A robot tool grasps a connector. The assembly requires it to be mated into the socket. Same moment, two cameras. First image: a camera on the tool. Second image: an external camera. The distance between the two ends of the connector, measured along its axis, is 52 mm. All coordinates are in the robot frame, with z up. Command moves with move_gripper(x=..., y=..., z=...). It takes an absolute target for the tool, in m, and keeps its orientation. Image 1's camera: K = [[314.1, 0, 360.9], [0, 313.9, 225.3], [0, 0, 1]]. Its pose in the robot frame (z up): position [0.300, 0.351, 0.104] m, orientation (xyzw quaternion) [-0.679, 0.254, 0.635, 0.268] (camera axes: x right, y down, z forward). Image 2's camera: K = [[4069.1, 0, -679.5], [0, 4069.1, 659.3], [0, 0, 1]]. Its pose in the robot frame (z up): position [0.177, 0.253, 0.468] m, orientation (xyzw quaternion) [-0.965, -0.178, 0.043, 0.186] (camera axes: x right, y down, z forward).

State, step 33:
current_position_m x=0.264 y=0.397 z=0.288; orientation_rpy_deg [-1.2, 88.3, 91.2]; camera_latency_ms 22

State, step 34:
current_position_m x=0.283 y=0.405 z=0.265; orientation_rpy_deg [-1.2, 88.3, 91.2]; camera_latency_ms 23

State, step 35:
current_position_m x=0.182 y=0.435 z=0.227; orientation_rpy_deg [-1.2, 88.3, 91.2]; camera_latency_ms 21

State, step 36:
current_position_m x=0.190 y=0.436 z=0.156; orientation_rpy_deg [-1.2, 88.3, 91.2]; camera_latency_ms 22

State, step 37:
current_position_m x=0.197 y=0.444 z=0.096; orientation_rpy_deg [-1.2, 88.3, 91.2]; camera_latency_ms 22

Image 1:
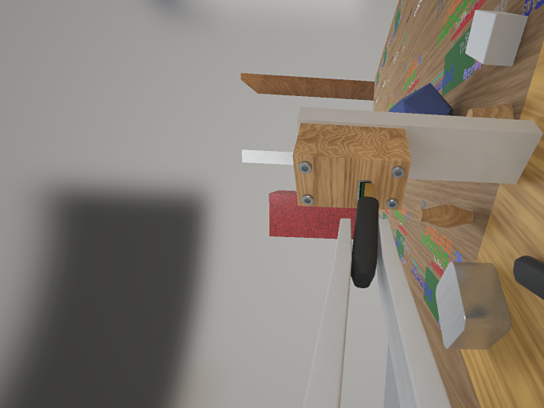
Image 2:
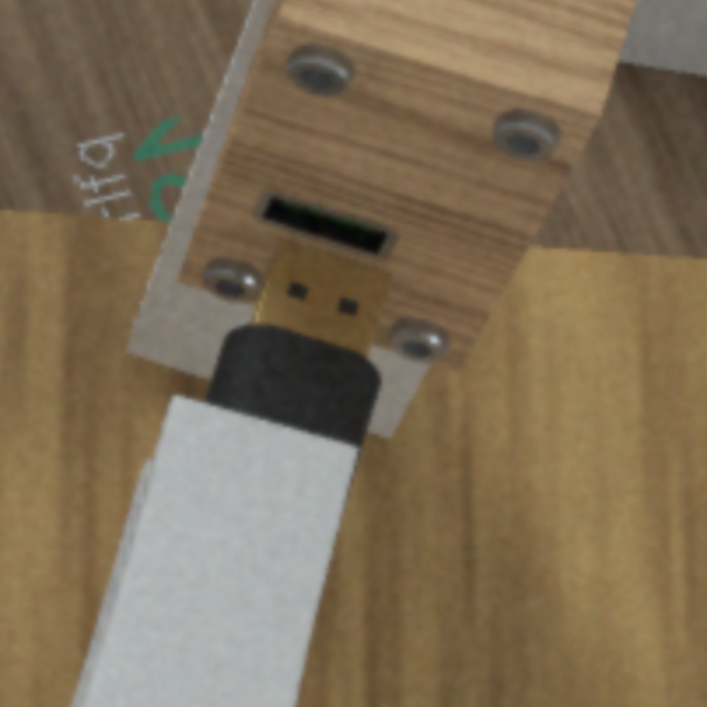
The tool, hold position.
move_gripper(x=0.197, y=0.444, z=0.096)
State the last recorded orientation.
[-1.2, 88.3, 91.2]
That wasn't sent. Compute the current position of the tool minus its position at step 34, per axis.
x=-0.086 y=0.039 z=-0.169
